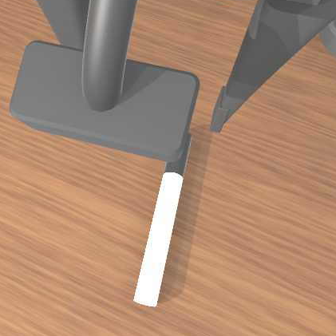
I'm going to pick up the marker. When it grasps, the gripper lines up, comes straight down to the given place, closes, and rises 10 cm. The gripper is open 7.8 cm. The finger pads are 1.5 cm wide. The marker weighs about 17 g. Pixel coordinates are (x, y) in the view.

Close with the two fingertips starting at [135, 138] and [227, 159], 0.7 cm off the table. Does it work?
Yes.
